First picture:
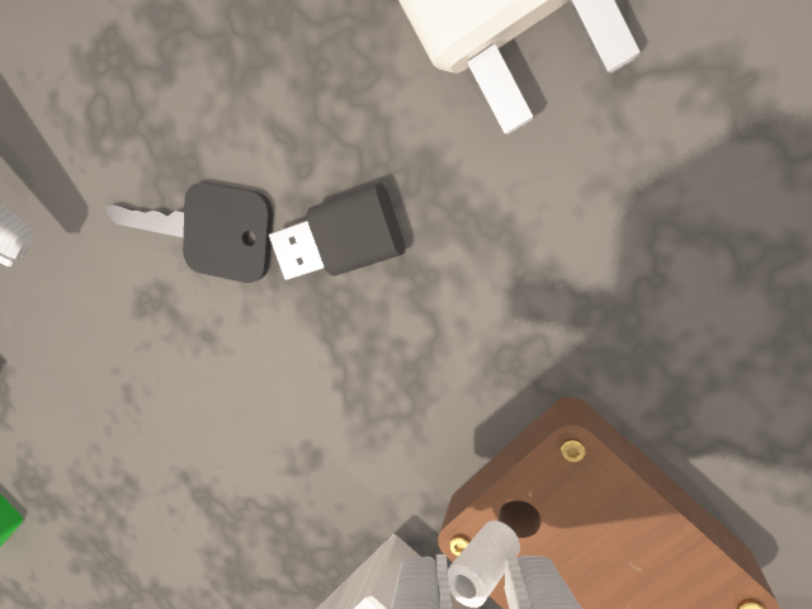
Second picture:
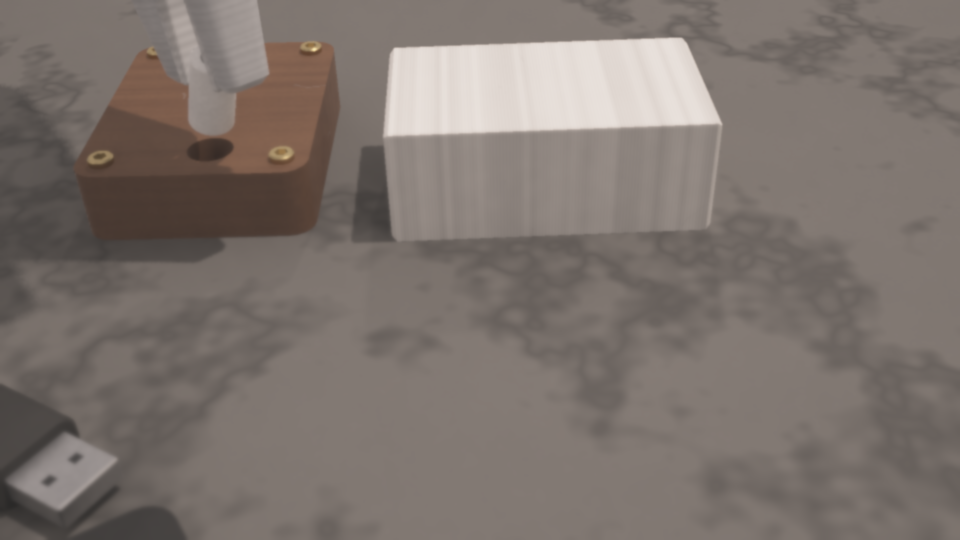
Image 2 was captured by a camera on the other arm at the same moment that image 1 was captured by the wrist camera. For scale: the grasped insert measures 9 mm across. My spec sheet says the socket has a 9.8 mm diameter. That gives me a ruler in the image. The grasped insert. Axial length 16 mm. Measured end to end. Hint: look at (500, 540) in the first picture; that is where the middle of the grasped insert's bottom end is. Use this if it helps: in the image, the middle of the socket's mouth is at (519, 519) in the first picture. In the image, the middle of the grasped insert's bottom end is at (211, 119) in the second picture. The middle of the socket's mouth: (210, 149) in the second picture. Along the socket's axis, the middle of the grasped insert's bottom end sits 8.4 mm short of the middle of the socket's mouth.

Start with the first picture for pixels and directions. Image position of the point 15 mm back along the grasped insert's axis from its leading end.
(467, 582)

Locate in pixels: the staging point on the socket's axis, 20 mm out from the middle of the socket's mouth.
(513, 580)

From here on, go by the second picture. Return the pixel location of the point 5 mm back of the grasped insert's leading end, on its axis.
(212, 101)

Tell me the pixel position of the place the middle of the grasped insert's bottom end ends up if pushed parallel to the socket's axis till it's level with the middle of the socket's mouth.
(218, 155)

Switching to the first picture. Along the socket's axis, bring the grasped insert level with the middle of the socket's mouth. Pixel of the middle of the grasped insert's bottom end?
(504, 516)

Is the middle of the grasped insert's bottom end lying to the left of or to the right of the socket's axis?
Left

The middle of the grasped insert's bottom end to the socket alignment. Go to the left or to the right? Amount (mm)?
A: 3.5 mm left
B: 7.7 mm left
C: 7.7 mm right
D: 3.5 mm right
D

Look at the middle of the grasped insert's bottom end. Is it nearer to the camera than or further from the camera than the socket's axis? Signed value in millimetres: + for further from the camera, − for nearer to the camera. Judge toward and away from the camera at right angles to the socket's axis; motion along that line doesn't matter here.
+0.2

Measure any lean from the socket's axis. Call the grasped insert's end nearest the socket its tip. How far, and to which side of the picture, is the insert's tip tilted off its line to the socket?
19.7° to the right

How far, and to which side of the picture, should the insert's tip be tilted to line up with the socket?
19.7° to the left

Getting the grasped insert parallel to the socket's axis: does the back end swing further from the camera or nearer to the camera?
Nearer

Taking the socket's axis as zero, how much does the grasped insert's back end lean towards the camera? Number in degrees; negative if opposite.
-2.7

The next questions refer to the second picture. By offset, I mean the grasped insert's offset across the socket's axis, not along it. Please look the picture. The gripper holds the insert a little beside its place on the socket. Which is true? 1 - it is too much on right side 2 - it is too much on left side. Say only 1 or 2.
1

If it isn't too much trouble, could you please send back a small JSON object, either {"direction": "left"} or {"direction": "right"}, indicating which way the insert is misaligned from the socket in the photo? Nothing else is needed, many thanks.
{"direction": "right"}
